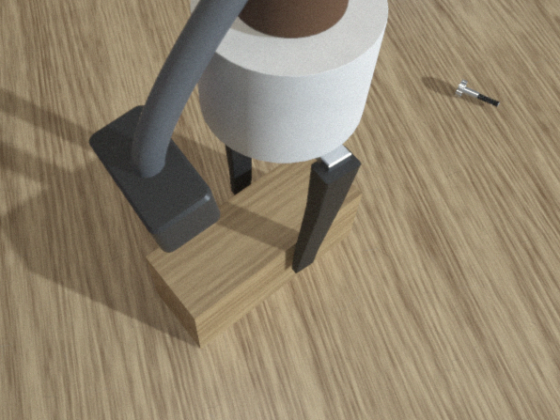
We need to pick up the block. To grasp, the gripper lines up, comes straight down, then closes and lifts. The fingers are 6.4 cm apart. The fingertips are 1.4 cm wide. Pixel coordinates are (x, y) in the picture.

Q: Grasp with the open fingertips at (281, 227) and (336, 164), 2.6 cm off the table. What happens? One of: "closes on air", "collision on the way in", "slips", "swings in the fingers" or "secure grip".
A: collision on the way in
